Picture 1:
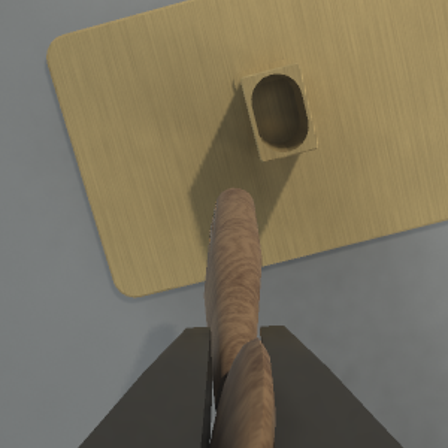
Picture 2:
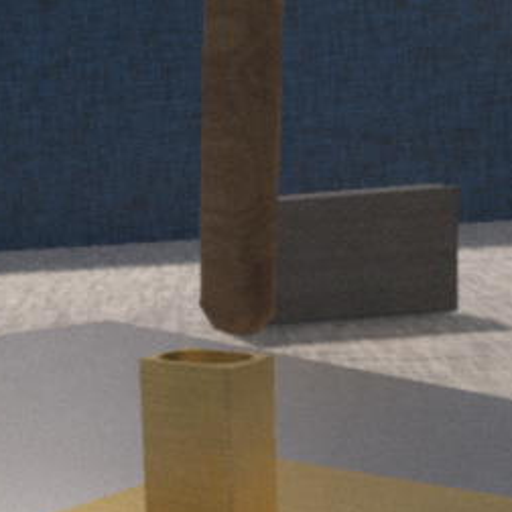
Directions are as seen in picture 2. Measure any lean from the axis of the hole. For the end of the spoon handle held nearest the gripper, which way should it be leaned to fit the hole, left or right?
left
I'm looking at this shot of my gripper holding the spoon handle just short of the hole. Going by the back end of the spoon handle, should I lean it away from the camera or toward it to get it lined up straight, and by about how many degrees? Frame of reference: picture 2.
Away from the camera, 2°
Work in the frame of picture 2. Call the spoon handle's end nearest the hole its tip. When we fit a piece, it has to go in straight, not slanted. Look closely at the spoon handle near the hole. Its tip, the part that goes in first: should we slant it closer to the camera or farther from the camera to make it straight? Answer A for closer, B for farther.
A
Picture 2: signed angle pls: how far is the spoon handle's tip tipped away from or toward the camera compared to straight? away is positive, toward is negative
+2°
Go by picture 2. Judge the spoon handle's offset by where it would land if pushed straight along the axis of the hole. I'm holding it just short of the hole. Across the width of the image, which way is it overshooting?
To the right.
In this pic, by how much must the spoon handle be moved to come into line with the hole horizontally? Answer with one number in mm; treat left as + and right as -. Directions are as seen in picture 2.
+6 mm
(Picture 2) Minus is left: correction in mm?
-6 mm
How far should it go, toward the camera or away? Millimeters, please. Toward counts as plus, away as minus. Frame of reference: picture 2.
-28 mm
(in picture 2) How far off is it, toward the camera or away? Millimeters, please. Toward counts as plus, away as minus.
+28 mm
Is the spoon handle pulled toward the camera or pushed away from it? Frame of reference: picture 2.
pulled
